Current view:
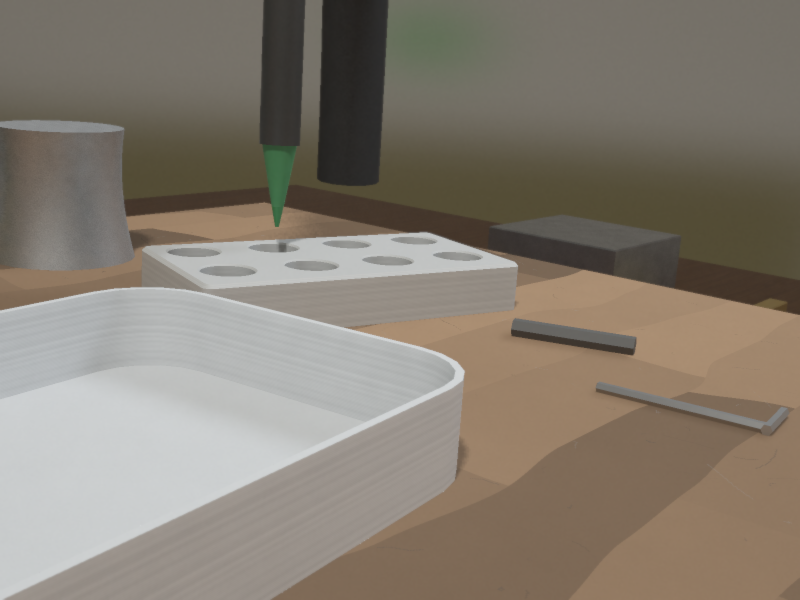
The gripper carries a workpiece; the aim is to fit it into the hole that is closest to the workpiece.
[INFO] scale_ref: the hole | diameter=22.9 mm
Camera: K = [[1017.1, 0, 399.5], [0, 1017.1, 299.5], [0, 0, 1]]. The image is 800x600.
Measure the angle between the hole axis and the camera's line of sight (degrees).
79°

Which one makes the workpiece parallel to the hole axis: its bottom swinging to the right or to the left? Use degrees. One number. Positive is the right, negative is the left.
0

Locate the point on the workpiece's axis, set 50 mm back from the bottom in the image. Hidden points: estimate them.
(280, 116)

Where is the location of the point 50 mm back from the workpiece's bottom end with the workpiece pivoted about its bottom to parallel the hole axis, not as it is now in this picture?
(280, 117)

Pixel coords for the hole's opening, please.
(273, 247)

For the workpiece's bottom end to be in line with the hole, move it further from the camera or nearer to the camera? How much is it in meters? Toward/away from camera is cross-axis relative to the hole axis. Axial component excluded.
Hard to tell from this view: probably between 0.0060 m nearer and 0.0050 m further. A closer look or another angle would help.

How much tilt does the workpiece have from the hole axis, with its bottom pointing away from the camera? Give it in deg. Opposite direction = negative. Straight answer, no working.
-3

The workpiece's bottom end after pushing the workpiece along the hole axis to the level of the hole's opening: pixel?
(276, 247)

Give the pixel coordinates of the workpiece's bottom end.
(276, 226)

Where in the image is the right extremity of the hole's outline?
(298, 248)
